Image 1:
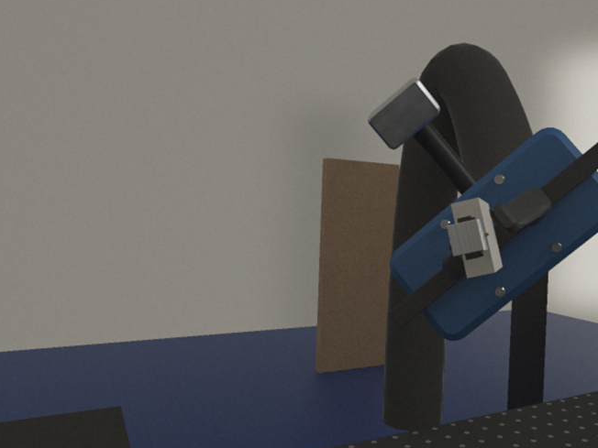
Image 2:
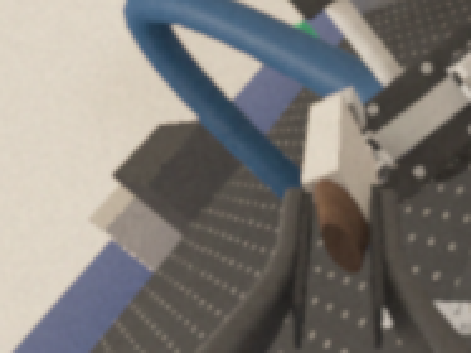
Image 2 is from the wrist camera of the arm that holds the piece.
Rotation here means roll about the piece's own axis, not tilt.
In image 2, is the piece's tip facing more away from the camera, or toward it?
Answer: Away

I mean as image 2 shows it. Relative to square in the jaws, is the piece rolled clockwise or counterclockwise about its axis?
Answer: Counterclockwise

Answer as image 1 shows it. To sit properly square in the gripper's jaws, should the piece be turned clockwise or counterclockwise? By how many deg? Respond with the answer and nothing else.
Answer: Counterclockwise, 27°

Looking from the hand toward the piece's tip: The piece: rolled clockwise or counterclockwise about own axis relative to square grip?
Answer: Counterclockwise
